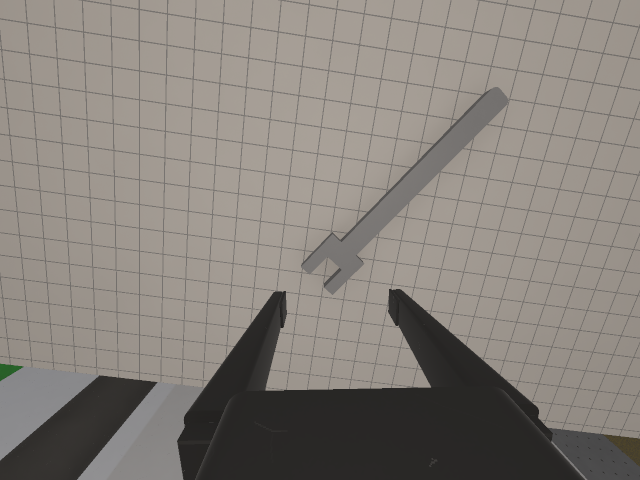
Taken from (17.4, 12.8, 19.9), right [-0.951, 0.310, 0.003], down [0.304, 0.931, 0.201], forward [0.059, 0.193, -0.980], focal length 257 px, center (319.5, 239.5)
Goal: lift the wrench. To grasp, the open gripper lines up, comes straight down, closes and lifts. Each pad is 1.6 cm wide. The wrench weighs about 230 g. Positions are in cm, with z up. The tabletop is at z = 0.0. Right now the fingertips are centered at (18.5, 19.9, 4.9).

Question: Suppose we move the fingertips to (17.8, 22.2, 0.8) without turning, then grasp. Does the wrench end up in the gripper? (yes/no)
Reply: no
